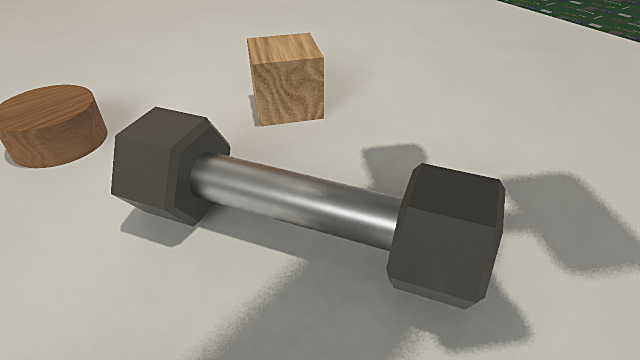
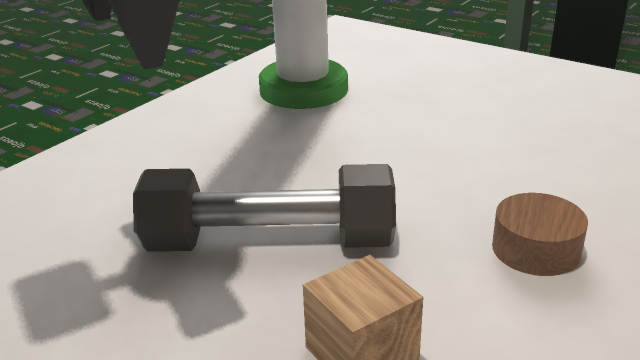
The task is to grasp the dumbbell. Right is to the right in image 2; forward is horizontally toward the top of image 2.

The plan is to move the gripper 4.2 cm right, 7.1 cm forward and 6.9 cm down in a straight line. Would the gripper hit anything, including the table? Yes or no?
No
